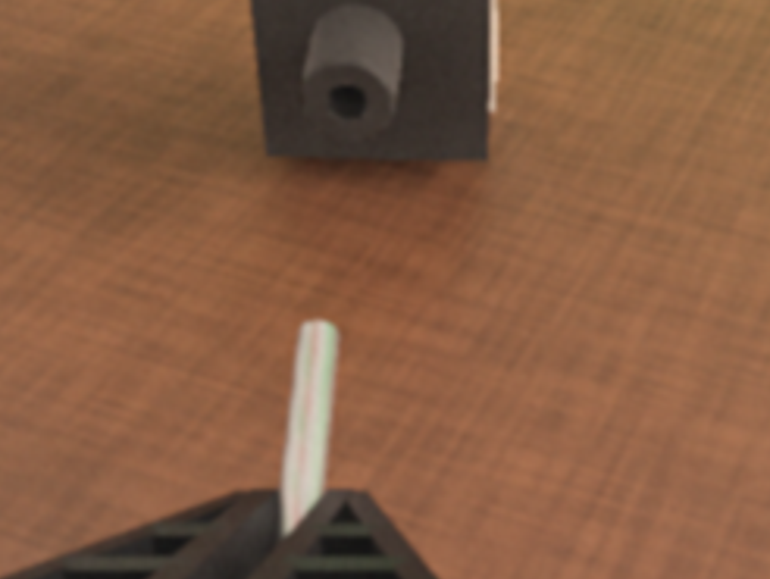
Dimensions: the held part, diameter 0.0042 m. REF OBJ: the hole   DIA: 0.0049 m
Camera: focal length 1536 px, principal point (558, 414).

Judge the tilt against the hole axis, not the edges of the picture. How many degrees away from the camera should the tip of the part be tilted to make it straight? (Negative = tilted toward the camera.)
2°

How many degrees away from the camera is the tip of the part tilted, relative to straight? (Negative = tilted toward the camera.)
-2°

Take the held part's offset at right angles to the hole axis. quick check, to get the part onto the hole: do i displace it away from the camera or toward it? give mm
toward the camera, 6 mm

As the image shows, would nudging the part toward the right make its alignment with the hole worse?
Yes

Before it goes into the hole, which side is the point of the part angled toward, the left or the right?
It's angled toward the left.

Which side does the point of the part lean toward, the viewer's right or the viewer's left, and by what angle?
The viewer's left, 2°

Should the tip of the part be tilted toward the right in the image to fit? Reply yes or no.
yes
